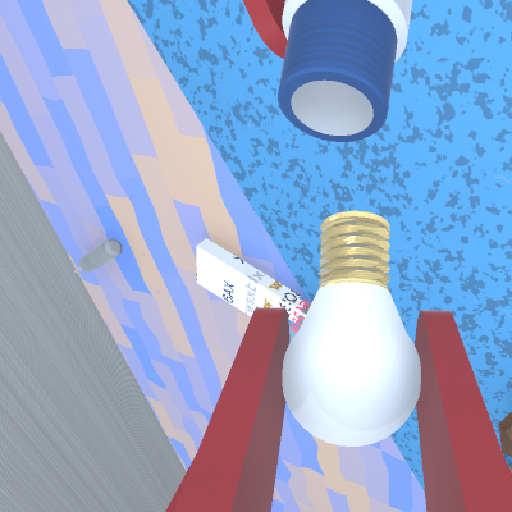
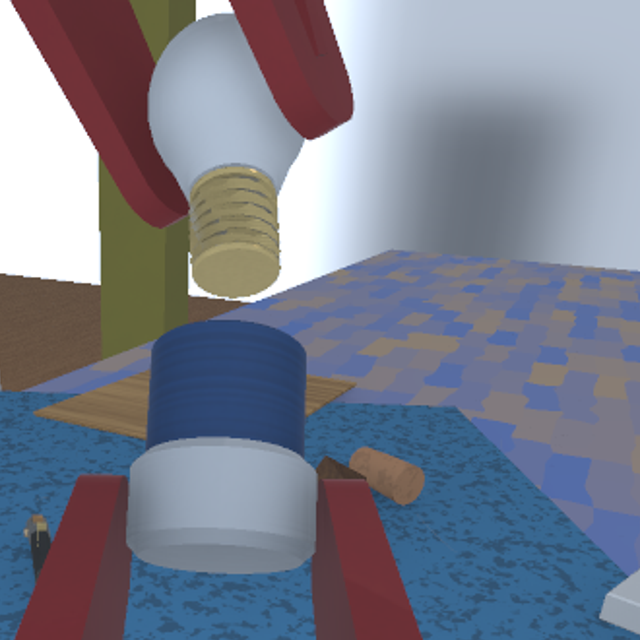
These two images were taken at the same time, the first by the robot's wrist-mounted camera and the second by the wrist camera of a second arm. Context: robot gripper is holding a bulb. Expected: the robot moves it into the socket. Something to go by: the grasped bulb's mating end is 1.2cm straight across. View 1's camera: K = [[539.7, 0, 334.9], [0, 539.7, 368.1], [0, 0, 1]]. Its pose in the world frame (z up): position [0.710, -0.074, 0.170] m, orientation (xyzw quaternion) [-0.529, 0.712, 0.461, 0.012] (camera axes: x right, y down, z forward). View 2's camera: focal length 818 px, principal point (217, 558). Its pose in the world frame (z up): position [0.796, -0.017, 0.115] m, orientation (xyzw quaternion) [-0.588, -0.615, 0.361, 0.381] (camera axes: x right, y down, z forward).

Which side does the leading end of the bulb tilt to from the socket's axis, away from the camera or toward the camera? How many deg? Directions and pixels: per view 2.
5° toward

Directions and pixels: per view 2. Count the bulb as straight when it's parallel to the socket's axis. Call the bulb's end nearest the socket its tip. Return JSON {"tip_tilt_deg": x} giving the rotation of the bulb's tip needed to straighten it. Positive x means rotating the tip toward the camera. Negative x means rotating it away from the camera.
{"tip_tilt_deg": -5}

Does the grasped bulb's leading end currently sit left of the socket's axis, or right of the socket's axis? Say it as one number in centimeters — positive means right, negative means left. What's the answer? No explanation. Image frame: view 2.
0.0

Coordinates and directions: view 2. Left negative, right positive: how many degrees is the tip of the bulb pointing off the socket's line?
4°

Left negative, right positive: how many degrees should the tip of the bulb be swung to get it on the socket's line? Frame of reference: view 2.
-4°

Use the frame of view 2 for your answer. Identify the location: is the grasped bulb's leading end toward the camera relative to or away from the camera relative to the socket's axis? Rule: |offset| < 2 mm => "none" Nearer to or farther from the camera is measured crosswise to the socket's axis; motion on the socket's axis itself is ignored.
away

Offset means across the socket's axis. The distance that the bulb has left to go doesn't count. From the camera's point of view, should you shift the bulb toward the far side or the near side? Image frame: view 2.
The near side
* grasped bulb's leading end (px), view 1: (355, 225)
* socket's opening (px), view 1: (332, 110)
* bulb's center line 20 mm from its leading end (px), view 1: (352, 341)
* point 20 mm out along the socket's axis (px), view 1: (313, 225)
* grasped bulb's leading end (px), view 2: (235, 274)
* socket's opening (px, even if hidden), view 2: (229, 353)
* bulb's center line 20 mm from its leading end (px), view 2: (230, 145)
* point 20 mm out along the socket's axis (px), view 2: (236, 195)
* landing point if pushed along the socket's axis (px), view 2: (230, 387)
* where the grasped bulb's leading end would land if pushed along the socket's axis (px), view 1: (367, 143)

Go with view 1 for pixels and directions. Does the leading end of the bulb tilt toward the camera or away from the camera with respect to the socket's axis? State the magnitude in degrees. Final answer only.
0°
